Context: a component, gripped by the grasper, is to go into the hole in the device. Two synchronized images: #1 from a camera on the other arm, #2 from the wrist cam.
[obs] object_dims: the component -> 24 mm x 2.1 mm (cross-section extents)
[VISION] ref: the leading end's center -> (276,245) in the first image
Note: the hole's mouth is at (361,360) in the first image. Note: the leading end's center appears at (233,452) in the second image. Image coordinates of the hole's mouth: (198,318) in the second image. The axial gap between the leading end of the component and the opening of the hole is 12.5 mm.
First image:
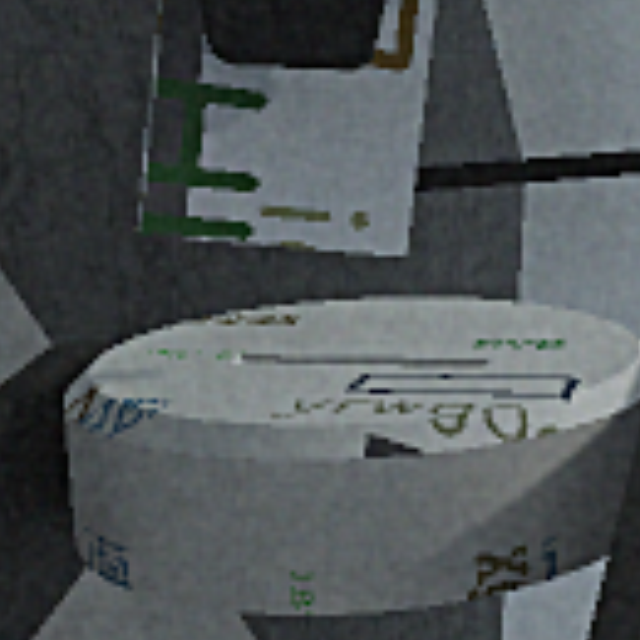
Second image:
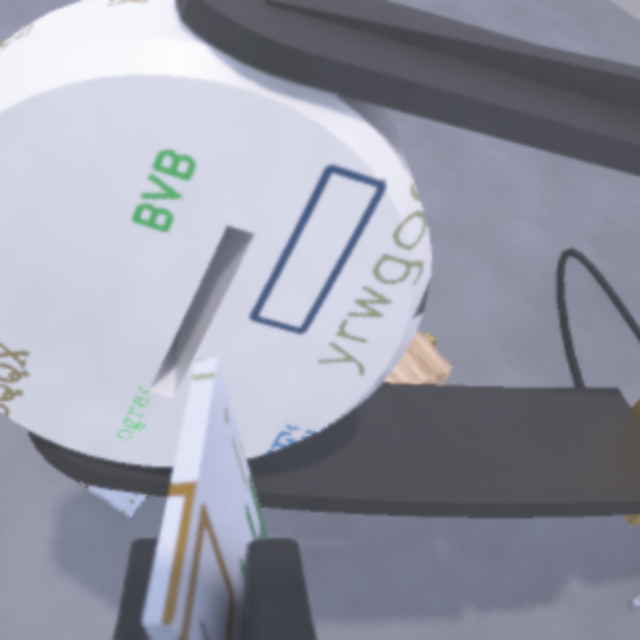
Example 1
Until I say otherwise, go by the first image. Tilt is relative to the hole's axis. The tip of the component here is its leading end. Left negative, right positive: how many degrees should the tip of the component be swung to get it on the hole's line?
9°

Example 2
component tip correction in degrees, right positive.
9

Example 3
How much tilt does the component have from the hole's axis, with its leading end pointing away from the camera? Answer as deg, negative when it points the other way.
-4

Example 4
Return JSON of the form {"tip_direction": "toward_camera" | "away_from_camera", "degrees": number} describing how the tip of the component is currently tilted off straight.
{"tip_direction": "toward_camera", "degrees": 4}

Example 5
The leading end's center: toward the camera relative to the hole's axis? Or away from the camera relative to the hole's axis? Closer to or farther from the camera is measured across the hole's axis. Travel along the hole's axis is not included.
Toward

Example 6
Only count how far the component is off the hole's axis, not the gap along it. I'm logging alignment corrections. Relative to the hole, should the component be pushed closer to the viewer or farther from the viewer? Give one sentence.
It should be pushed farther from the viewer.

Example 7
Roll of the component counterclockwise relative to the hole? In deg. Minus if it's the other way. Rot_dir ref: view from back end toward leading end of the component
34

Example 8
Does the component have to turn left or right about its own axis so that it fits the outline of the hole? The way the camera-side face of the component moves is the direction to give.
Left
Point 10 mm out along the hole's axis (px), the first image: (357,261)
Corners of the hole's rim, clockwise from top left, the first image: (230,362), (242,354), (490,359), (484,367)
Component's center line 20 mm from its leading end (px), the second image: (215,602)
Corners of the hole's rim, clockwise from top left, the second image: (227,224), (255,233), (173,397), (148,390)
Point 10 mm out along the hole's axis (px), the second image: (194,384)
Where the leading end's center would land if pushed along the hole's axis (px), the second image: (234,368)
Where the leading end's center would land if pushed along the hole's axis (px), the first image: (283,375)

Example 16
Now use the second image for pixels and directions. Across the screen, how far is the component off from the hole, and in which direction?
4.0 mm to the right

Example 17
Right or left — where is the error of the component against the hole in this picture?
Right
